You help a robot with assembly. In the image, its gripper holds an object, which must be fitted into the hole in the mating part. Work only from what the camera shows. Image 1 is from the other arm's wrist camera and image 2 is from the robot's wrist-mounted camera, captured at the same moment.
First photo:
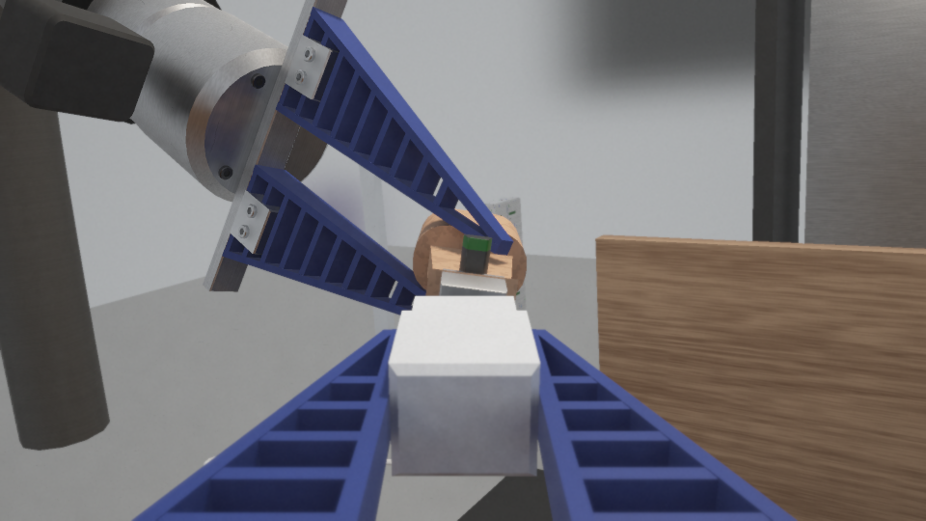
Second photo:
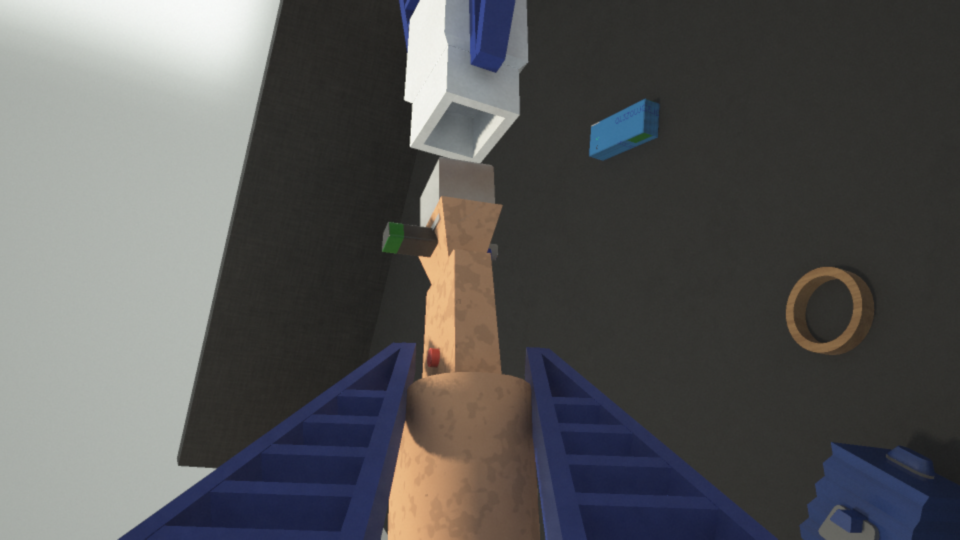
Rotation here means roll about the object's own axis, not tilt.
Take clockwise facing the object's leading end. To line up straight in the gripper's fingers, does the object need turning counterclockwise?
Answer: No

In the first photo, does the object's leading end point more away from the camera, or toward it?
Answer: Toward
